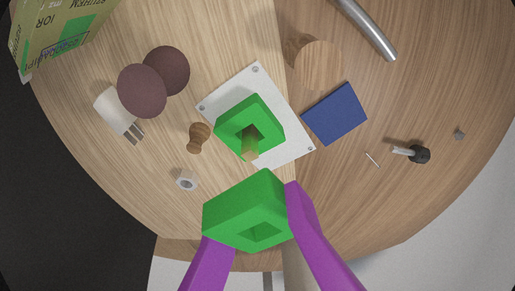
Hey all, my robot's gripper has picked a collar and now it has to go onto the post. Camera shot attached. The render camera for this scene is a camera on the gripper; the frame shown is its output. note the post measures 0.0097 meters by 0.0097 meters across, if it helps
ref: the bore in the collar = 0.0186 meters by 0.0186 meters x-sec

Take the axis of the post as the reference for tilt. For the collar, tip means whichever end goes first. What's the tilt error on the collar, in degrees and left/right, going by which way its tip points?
6° left
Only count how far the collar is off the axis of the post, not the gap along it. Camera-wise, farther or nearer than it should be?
Farther
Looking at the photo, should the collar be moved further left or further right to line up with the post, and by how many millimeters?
Further left, 4 mm
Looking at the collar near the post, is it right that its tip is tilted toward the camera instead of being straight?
No
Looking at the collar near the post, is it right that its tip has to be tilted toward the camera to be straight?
Yes
